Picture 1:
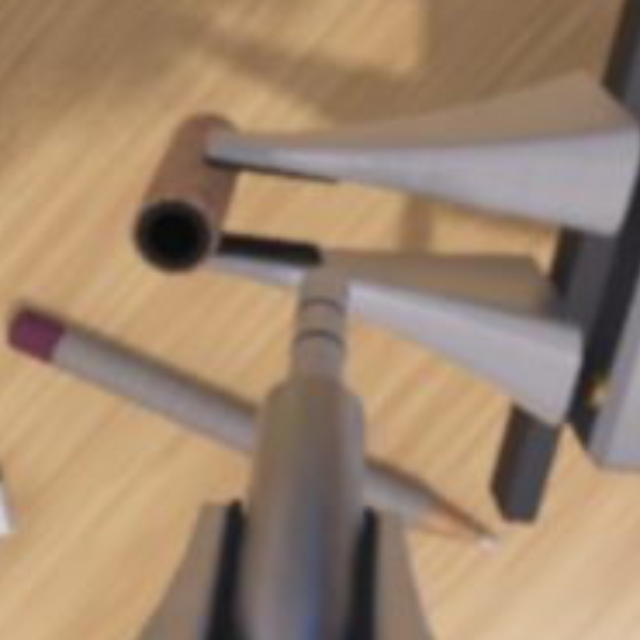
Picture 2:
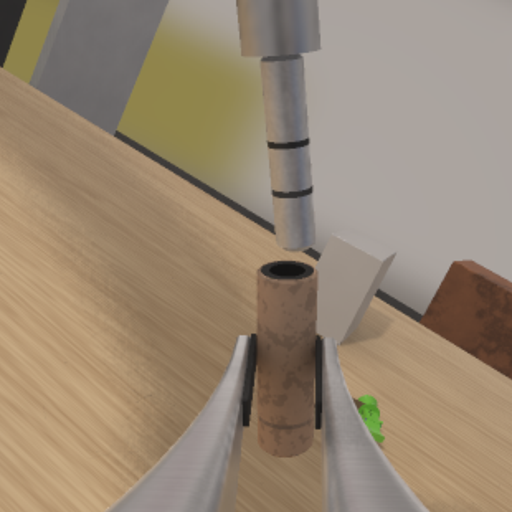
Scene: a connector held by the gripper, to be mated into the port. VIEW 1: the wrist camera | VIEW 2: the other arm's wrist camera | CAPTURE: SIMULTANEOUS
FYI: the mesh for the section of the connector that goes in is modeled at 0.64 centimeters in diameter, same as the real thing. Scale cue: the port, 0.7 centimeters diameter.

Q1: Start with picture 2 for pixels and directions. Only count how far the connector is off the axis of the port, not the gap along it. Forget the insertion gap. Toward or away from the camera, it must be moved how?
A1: Away from the camera
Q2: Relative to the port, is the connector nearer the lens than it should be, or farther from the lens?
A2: Nearer
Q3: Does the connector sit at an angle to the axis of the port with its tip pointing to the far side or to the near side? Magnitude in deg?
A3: Far side, 1 degree
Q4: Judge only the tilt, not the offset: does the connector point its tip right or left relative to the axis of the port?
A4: Right
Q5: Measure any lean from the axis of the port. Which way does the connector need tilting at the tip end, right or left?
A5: Left
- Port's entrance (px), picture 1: (173, 235)
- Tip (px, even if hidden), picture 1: (323, 286)
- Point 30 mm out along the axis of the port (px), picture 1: (135, 330)
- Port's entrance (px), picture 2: (287, 270)
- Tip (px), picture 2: (296, 246)
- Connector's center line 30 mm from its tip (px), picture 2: (281, 52)
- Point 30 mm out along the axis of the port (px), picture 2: (289, 113)
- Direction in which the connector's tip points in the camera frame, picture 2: [0.08, 0.93, 0.35]
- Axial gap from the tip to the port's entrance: 12.0 mm
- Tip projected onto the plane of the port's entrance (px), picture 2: (295, 315)
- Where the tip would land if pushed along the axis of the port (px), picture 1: (327, 251)
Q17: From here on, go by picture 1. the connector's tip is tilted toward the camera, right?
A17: yes
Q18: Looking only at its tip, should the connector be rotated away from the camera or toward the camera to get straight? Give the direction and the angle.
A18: Away from the camera, 5°
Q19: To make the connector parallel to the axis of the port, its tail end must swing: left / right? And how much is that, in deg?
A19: Left, 2 degrees
